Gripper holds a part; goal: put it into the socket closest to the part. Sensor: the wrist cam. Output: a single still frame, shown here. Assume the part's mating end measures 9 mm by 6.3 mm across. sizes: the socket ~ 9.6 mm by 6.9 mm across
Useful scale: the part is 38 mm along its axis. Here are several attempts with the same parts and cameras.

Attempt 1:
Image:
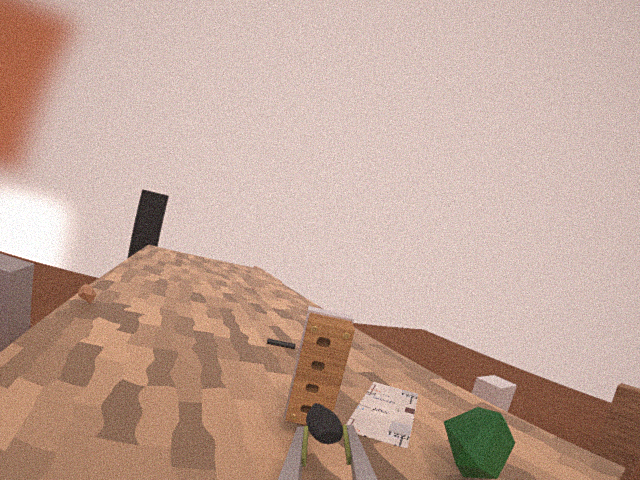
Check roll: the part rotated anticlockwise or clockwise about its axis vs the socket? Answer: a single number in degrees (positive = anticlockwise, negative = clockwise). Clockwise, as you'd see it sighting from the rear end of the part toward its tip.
4

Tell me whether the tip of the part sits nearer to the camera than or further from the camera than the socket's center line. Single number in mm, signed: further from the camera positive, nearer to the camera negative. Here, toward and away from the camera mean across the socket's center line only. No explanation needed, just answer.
-1.3

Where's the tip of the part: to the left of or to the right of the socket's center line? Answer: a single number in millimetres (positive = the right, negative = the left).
3.3

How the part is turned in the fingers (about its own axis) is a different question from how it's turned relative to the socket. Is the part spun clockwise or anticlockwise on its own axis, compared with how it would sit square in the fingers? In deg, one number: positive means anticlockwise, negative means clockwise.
-11

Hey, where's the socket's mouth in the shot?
[312, 388]

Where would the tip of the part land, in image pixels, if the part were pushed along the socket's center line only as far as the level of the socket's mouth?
[316, 387]

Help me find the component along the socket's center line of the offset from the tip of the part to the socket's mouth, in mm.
29.9

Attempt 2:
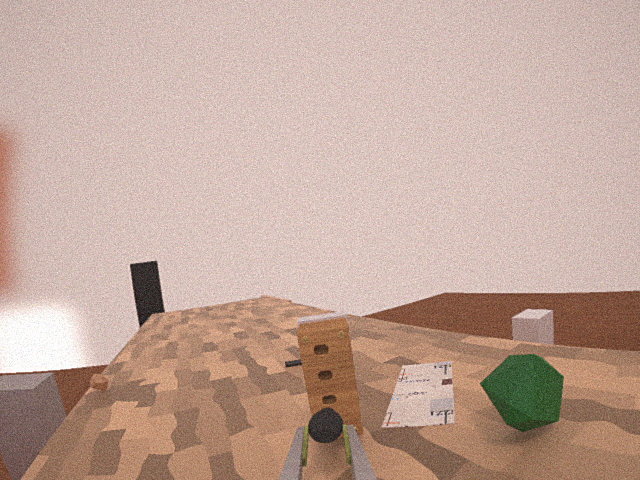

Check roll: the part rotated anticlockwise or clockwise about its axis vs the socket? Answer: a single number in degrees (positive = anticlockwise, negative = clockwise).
-7

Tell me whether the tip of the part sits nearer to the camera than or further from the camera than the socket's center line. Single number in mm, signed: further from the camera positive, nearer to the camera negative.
2.3

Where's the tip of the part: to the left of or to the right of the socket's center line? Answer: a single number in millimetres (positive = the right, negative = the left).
-1.3

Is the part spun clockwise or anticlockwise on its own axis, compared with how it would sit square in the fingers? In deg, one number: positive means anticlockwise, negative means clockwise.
0

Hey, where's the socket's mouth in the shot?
[329, 400]

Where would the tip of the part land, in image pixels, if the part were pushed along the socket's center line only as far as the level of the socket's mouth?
[327, 403]

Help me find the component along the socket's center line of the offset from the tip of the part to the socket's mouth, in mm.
9.9

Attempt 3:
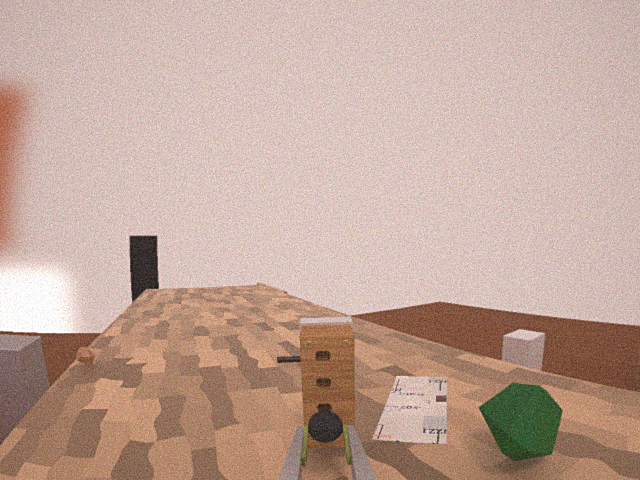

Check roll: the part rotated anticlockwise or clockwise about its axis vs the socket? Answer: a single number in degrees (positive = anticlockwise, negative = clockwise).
0

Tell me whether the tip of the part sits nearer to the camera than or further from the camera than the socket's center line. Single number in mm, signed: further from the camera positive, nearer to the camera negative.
2.0

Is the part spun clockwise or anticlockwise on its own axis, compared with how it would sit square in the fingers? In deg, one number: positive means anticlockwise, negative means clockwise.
0

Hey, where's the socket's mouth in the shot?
[324, 408]

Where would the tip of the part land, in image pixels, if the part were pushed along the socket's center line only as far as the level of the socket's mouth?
[324, 411]

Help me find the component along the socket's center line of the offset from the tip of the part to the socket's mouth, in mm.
0.3

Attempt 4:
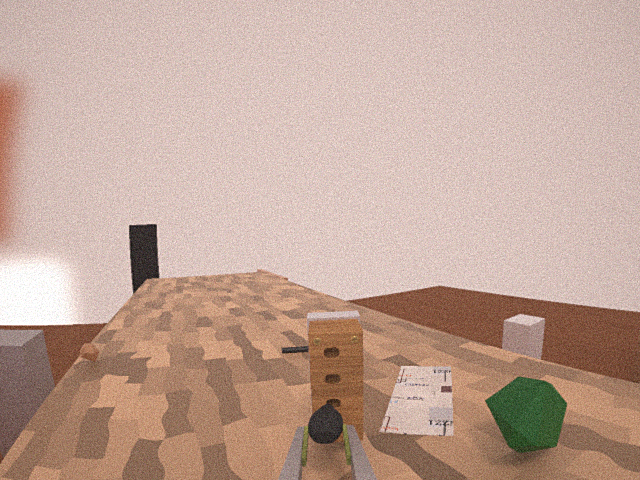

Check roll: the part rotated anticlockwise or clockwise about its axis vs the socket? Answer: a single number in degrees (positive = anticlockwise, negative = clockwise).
1

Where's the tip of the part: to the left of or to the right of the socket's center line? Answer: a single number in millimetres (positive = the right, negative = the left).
-4.0

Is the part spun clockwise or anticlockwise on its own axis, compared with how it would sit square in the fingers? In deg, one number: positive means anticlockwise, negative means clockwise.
2

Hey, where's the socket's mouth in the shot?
[333, 404]

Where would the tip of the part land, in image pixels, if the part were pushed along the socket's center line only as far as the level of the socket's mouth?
[327, 404]

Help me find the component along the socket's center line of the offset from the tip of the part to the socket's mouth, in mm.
2.4

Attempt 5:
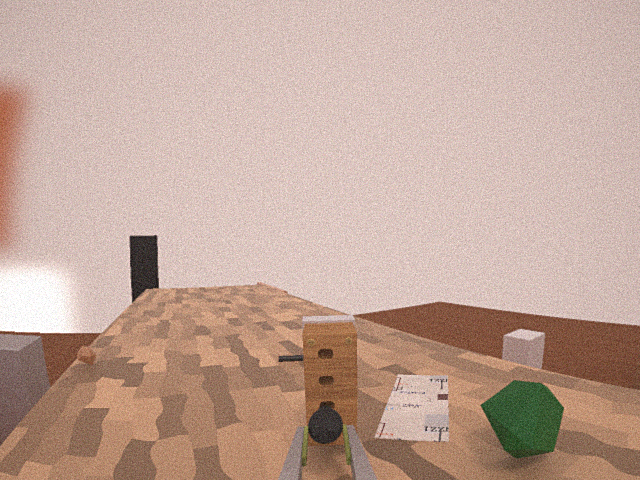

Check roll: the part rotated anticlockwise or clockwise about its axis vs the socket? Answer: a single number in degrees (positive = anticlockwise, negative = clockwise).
7

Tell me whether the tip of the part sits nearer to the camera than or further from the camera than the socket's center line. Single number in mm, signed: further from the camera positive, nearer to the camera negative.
0.3

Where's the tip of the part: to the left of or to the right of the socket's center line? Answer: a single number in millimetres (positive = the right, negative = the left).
-1.5

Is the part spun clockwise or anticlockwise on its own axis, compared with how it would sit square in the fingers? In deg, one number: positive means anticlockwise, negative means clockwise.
7

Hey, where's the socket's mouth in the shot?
[327, 406]

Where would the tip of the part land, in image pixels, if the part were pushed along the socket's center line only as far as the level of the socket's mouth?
[324, 406]

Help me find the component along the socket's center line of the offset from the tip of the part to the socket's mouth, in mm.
1.0
